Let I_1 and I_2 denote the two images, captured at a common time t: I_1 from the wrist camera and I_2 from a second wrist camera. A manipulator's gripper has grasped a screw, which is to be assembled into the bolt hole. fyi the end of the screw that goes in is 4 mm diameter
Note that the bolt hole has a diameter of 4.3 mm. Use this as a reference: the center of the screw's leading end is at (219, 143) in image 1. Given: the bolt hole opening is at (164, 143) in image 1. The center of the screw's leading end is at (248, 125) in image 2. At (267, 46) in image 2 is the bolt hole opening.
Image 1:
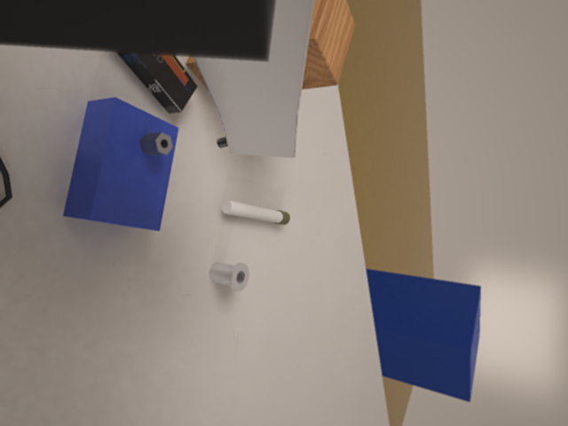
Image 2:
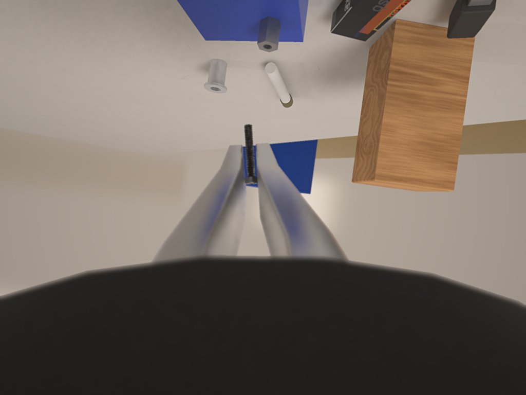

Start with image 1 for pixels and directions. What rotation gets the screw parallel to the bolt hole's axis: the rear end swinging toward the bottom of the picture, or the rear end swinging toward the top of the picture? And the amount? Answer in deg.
Hard to tell from this view: somewhere between 3° up and 25° down. I'd look again from closer, or from another side.
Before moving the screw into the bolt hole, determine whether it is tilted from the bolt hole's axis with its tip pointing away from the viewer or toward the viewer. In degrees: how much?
Unclear from this view: probably between 24° toward and 4° away. I'd look again from closer, or from another side.
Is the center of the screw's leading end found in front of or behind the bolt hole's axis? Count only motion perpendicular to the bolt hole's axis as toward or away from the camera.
in front
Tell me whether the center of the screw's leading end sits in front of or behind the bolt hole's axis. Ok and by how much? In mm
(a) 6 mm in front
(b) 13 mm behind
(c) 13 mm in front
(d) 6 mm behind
a
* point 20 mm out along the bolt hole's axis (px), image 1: (195, 142)
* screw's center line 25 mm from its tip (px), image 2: (251, 179)
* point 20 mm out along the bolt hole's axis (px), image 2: (262, 88)
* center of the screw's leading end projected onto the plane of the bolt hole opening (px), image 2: (259, 40)
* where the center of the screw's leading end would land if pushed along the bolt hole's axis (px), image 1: (153, 145)
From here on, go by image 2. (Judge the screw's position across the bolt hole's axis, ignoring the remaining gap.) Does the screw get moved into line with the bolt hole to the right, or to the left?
right
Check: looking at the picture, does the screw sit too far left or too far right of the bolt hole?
Too far left
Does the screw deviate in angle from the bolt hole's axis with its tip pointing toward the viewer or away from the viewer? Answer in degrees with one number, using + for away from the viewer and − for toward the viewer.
2
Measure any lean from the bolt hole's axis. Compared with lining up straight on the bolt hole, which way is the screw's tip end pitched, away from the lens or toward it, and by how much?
Away from the lens, 2°
